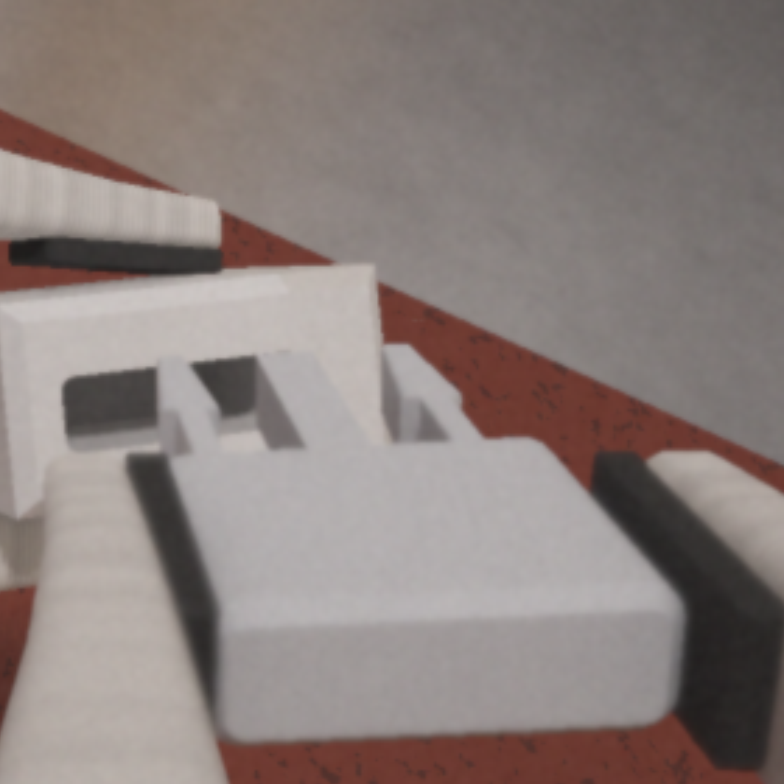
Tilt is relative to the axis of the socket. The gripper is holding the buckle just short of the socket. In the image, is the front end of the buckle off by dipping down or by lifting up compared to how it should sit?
up
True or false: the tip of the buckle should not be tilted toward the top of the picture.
True
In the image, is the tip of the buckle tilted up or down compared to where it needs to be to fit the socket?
up
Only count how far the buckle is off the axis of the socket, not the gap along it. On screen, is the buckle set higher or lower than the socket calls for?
higher
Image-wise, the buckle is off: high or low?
High
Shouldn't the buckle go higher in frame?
No
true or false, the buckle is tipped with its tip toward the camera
false
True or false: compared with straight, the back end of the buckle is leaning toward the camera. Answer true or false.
true
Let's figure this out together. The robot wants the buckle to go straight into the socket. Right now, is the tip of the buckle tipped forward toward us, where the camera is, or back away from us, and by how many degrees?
Back away from us, 11.1 degrees.
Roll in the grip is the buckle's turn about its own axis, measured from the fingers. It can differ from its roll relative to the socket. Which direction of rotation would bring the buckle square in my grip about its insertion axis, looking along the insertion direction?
Clockwise
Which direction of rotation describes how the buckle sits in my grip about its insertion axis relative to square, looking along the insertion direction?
Counterclockwise
